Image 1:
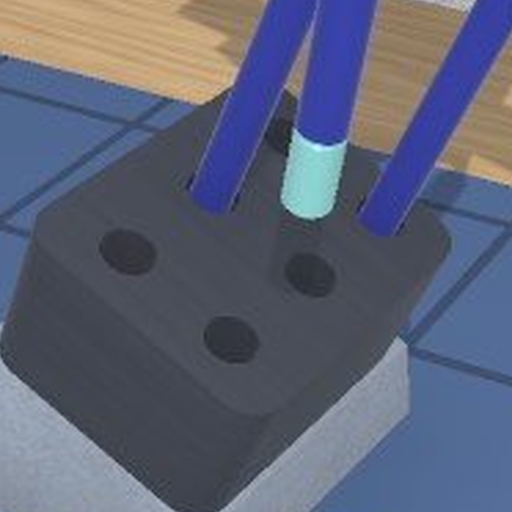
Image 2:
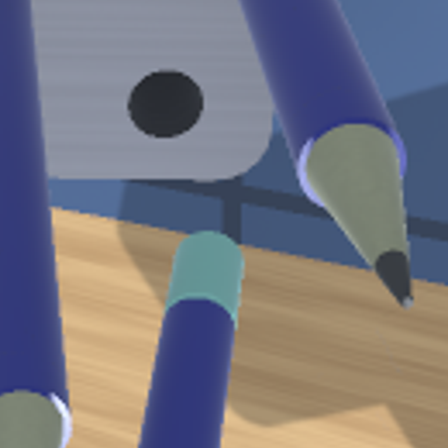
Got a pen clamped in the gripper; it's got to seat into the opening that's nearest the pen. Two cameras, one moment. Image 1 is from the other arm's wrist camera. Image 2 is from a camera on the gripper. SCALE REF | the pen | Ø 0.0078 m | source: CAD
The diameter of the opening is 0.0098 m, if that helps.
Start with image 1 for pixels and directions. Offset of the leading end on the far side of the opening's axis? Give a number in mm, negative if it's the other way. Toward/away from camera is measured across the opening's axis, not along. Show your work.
Image 1: leading end at [306, 205], opening at [231, 339]
Image 2: leading end at [210, 256], opening at [165, 104]
Let g be the gap along the axis, d the offset away from image 1's camera, and s the offset to the right in image 1
s ≈ 1.0 mm
In image 1 it looks 22.9 mm out along the axis: 0.65 g + 0.76 d = 22.9
In image 2 it looks 17.7 mm out along the axis: 0.45 g - 0.89 d - 0.05 s = 17.7
Solving: g = 36.8 mm, d = -1.3 mm
Answer: -1.3
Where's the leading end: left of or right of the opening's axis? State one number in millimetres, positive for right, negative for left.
1.0
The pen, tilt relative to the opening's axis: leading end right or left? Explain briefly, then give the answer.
Leading end at [306, 205]
30 mm back along its center line: [340, 38]
If it were straight, that would be at [378, 62]
The difference has a component of 44.6 px left
At about 7.57 px/mm, that's 44.6 / 7.57 = 5.9 mm
Its tail end leans asin(5.9 / 30) = 11° that way, so its leading end points right
Answer: right
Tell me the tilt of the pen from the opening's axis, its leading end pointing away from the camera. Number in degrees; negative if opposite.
-3
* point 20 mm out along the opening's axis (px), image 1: [268, 266]
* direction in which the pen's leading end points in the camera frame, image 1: [-0.25, 0.63, 0.73]
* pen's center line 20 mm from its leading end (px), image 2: [193, 356]
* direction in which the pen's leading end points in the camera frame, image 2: [0.16, -0.45, 0.88]
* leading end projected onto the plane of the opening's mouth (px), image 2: [175, 109]
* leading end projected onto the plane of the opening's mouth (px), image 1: [234, 347]
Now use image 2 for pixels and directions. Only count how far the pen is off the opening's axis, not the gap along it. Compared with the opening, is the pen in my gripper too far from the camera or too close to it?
It's too far from the camera.
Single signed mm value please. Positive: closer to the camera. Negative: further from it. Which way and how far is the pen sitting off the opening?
-1.1
